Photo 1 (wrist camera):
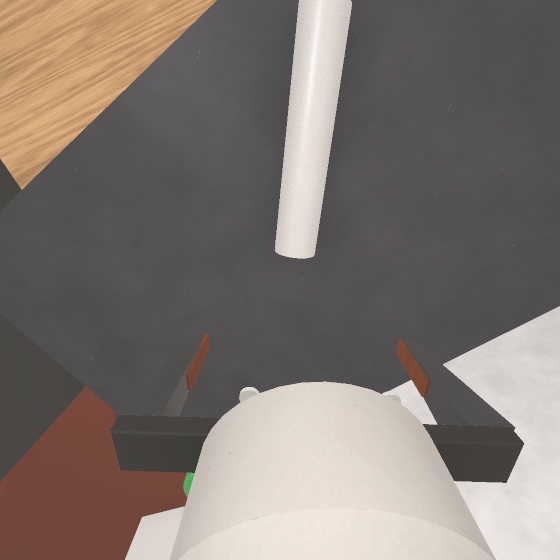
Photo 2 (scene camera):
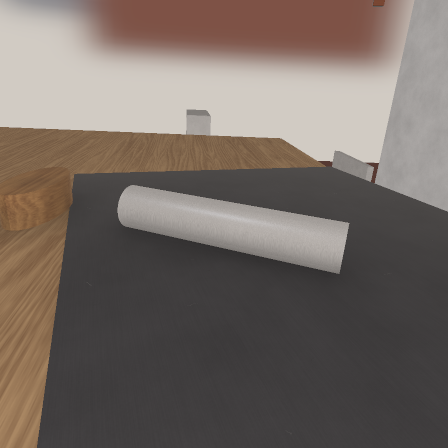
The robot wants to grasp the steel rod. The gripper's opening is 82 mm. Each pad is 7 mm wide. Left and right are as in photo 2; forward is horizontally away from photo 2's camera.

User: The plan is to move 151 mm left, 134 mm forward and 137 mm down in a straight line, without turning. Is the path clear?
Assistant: Yes.
